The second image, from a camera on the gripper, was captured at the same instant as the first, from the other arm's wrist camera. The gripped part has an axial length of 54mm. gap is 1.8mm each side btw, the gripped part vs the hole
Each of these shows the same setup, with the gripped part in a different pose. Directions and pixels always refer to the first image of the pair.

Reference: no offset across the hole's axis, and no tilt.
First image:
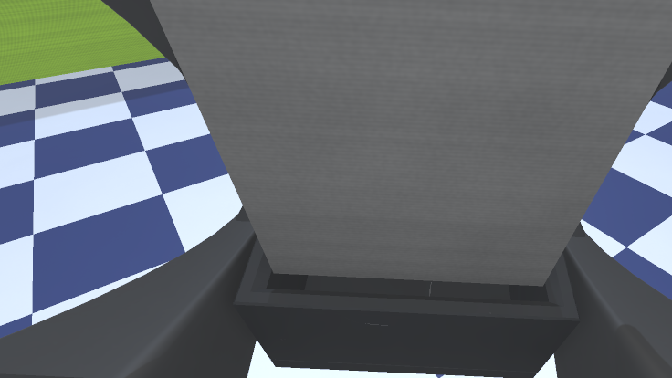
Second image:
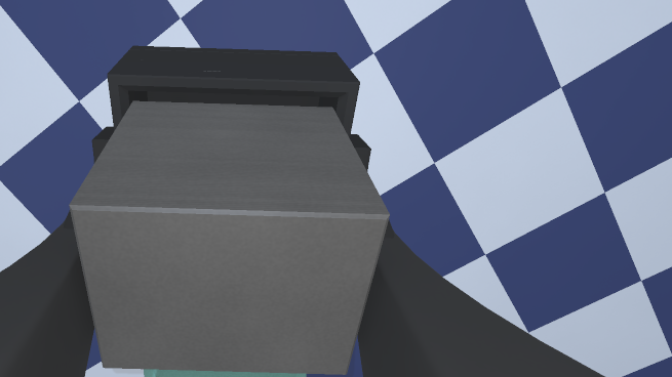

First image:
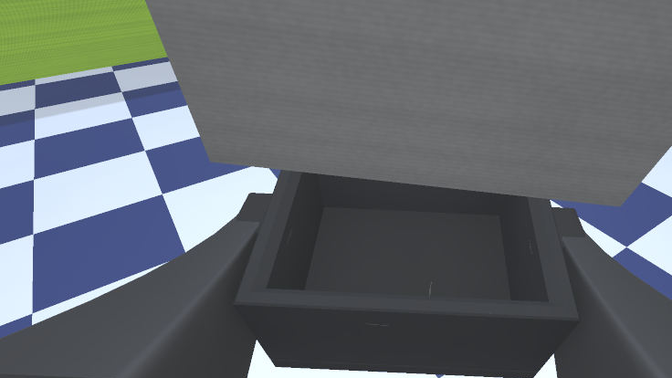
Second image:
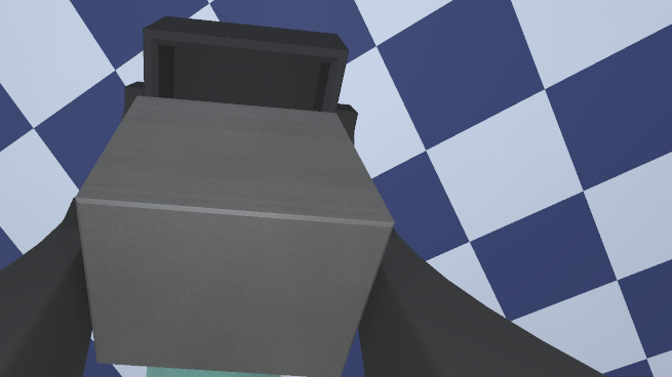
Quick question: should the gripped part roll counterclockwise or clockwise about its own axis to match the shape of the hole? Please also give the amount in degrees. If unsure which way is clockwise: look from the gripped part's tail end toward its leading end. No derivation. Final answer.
0 degrees
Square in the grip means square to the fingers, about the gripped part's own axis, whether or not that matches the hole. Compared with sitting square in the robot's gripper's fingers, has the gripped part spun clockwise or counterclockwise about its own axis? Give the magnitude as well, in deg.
3 degrees clockwise
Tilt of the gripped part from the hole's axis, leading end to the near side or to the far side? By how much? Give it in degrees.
2 degrees to the far side
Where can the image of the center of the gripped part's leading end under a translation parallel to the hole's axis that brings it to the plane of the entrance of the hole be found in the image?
(416, 220)
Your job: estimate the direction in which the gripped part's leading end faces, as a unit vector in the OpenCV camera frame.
[-0.11, 0.59, 0.80]
